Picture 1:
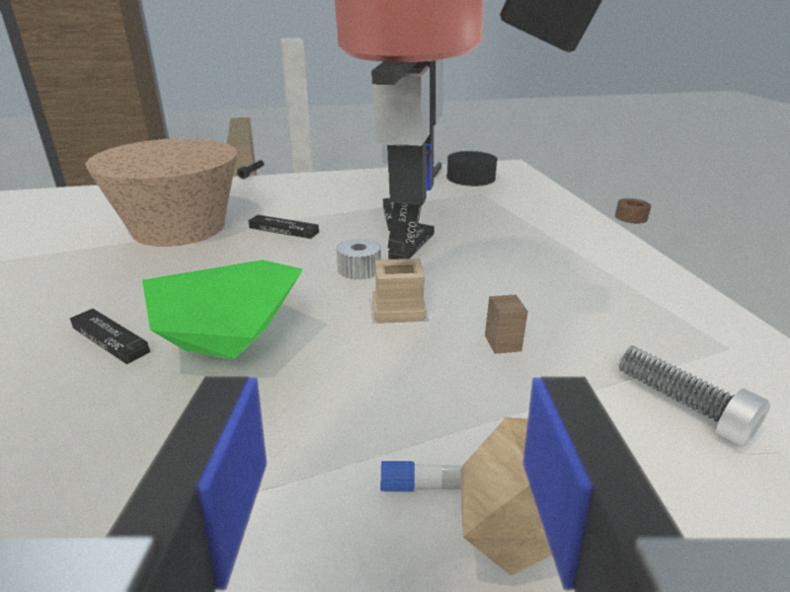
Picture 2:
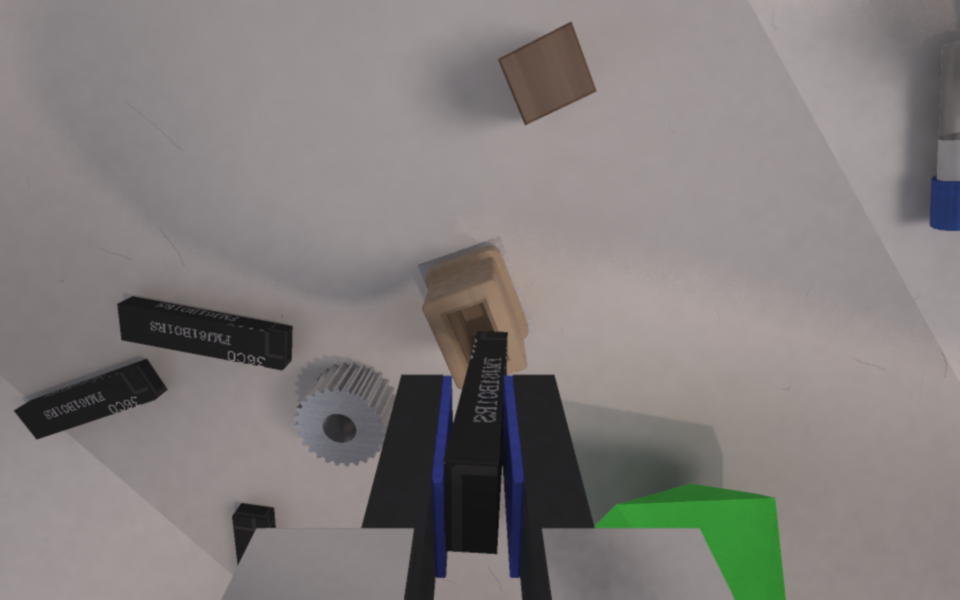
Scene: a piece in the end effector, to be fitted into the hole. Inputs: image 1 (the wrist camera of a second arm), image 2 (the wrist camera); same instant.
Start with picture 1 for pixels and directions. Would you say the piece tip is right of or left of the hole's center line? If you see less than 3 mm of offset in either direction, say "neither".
neither
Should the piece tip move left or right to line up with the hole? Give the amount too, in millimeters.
0.4 mm left
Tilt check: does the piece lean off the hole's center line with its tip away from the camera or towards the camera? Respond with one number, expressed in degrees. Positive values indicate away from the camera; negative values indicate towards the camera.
-1
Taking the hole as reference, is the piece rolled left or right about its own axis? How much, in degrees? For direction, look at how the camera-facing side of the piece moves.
21 degrees left
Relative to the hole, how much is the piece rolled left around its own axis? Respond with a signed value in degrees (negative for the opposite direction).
21
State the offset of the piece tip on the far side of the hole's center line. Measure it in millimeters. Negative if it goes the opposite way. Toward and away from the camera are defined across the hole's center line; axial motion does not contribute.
-4.8
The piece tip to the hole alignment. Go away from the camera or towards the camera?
Away
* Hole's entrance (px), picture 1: [399, 268]
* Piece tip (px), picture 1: [400, 248]
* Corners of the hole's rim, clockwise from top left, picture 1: [384, 263], [412, 262], [414, 272], [385, 273]
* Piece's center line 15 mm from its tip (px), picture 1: [404, 225]
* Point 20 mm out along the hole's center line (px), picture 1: [400, 239]
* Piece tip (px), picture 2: [492, 358]
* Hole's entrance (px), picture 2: [475, 337]
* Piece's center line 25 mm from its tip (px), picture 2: [486, 401]
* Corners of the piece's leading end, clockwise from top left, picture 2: [477, 330], [507, 331], [506, 386], [476, 385]
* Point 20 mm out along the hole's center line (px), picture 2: [473, 371]
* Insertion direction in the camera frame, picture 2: [0.02, -0.34, 0.94]
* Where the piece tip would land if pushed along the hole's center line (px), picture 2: [492, 332]
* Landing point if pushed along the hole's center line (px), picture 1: [400, 272]
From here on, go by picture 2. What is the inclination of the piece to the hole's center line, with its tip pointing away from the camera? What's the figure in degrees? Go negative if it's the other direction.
6
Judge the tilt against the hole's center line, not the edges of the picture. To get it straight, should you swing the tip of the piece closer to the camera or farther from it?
closer
